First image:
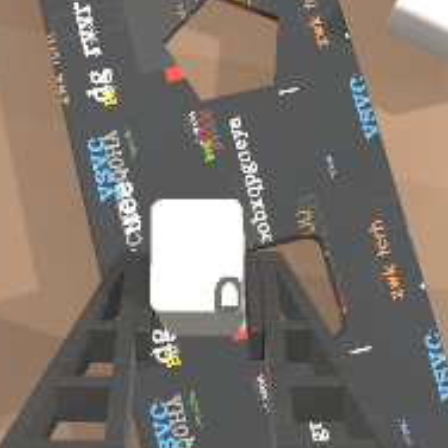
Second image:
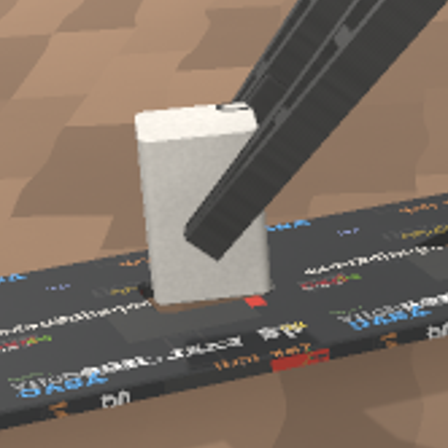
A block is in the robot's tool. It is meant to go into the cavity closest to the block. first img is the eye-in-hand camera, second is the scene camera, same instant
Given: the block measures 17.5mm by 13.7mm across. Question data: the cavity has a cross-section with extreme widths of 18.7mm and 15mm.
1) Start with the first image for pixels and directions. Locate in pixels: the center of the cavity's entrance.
(292, 291)

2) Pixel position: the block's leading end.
(205, 286)

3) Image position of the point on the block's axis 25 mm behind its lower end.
(196, 256)

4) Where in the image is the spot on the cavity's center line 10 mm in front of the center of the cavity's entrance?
(296, 281)

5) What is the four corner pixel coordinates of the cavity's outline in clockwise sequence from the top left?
(238, 252), (318, 232), (346, 331), (264, 351)

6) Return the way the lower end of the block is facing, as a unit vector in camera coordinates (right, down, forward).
[0.06, 0.25, 0.97]

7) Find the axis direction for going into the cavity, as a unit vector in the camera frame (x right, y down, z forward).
[0.00, 0.25, 0.97]

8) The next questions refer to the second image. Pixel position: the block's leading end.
(210, 282)

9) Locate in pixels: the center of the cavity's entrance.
(205, 287)

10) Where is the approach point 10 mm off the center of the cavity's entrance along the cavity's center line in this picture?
(199, 228)

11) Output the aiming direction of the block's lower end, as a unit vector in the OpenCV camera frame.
[0.07, 0.93, 0.37]

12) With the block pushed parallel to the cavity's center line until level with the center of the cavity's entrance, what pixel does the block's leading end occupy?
(214, 321)

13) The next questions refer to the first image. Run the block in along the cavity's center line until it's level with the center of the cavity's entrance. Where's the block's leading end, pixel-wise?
(205, 292)

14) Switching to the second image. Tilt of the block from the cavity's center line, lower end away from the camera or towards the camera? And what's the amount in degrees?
Away, 3°

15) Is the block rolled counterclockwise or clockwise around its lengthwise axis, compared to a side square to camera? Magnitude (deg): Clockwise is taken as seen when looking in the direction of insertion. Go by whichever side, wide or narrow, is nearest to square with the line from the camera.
Counterclockwise, 3°

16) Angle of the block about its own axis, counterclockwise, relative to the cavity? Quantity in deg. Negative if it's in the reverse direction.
-14

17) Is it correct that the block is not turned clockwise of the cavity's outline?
No

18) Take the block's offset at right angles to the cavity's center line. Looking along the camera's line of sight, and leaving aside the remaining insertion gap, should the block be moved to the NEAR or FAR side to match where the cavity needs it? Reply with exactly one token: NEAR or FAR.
FAR

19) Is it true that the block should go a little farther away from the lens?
Yes
